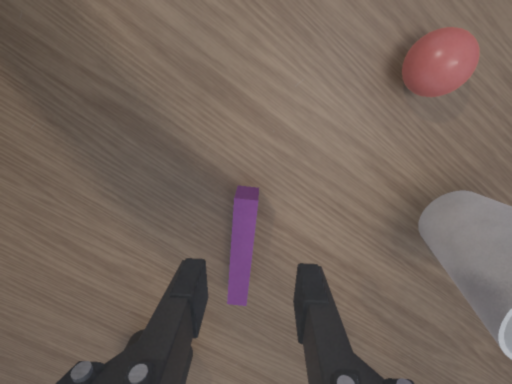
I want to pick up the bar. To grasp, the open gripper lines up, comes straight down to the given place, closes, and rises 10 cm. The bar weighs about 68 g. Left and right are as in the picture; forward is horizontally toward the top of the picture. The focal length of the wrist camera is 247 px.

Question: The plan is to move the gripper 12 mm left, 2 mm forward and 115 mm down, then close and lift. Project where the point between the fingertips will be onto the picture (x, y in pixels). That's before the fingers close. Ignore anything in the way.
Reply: (244, 181)

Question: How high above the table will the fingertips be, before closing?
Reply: 18 mm

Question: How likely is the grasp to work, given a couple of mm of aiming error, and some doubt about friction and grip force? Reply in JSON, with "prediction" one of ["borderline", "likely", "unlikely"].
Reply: {"prediction": "unlikely"}

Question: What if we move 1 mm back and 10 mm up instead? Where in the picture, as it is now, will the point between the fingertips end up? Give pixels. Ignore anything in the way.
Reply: (249, 300)

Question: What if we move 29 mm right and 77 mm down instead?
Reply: (296, 204)

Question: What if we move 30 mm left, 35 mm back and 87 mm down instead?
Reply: (222, 234)

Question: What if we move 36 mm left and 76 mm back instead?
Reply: (190, 378)

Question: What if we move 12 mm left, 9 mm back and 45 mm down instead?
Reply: (236, 239)

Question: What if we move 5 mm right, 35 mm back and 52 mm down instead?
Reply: (262, 264)

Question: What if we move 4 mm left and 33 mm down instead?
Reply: (247, 238)

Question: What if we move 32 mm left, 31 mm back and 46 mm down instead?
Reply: (207, 264)
